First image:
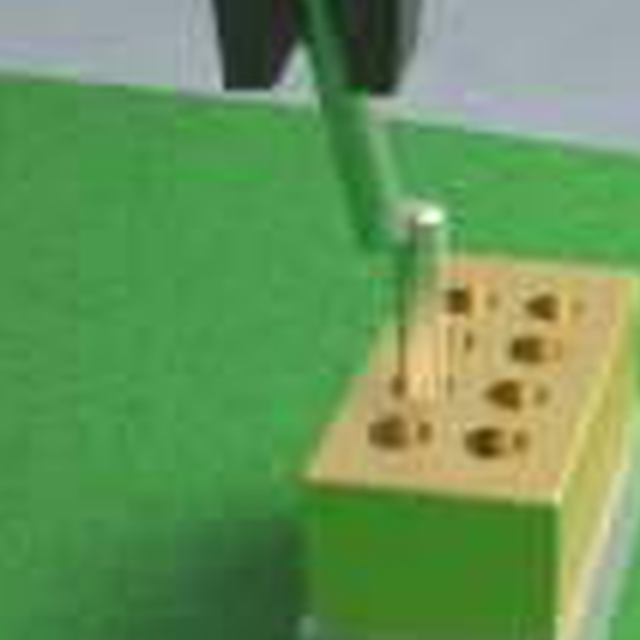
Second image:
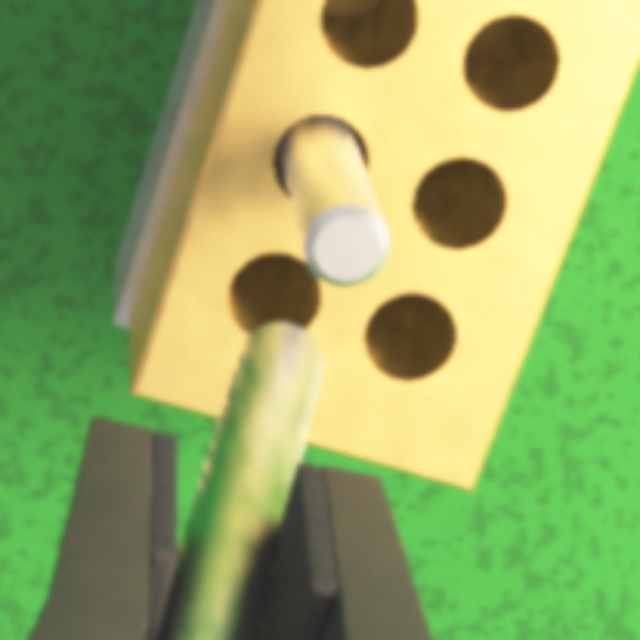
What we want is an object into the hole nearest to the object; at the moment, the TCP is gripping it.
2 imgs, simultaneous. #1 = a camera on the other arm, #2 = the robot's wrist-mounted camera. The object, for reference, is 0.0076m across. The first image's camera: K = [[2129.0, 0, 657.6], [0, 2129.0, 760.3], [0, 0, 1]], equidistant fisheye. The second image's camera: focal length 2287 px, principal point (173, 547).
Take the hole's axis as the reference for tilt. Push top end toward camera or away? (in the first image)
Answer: away
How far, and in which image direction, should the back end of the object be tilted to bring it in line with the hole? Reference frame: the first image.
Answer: 10° to the right
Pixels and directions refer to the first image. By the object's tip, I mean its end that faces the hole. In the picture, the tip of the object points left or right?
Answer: right
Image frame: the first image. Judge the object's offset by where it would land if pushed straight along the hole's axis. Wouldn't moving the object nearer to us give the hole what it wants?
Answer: Yes
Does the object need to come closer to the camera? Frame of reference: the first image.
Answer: Yes.
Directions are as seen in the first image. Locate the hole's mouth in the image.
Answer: (398, 433)
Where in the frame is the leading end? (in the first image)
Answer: (383, 242)
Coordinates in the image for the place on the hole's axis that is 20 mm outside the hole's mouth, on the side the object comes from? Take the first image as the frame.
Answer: (393, 313)
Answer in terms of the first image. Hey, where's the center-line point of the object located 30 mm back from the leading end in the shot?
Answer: (337, 64)
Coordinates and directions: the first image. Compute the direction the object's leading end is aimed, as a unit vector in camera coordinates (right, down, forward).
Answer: [0.13, 0.65, 0.75]
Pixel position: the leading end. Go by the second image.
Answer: (283, 356)
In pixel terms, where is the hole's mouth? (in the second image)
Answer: (274, 297)
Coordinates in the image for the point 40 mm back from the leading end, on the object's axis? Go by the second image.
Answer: (215, 599)
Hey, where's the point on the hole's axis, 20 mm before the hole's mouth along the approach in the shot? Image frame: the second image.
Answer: (287, 362)
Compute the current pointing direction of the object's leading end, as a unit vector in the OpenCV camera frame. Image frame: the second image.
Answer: [0.17, -0.52, 0.84]
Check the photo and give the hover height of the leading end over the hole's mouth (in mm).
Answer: 29.6 mm
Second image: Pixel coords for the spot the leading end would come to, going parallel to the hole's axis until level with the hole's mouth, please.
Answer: (265, 260)
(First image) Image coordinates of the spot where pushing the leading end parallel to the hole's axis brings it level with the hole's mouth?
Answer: (389, 420)
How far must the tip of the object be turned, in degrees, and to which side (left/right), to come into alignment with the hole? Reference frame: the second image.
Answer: 12 degrees, left
